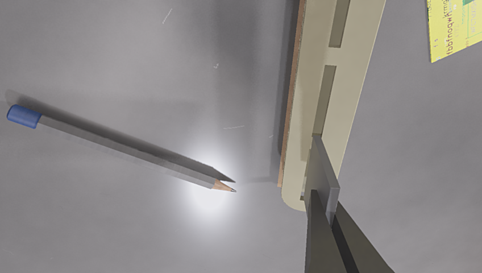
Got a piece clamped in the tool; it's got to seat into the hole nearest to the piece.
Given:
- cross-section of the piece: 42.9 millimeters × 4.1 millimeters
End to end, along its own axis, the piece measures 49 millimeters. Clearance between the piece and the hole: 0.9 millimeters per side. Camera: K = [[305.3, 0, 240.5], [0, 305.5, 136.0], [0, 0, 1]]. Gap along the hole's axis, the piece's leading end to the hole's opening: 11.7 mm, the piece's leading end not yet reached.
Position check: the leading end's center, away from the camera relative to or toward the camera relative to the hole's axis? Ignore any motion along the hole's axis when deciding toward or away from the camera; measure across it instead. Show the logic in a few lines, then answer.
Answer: Leading end at [311, 168], hole at [308, 176]
Gap along the axis ≈ 11.7 mm
Pushed straight in, it lands at [311, 155]
Its miss has a component of 21.0 px toward the camera
Scale that way ≈ 1.22 px/mm
Offset = 21.0 / 1.22 = 17.2 mm
Final answer: toward
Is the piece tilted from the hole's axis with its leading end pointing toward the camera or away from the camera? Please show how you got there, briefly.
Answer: If it were straight, the piece would be seen about 40° from end-on
It's seen about 33° from end-on
Its rear end leans 40 - 33 = 7° toward the camera, so its leading end points away from the camera
Final answer: away
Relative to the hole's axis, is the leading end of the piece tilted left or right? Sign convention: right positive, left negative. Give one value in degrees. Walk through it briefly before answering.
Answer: Leading end at [311, 168]
20 mm back along its center line: [316, 188]
If it were straight, that would be at [311, 192]
The difference has a component of 5.0 px right
At about 1.95 px/mm, that's 5.0 / 1.95 = 2.6 mm
Its rear end leans asin(2.6 / 20) = 7° that way, so its leading end points left
Final answer: -7
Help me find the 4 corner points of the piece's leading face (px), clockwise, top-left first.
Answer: [312, 135], [320, 135], [310, 198], [303, 197]
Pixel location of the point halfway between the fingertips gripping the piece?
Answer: [318, 196]
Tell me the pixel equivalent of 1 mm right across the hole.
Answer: 1.6
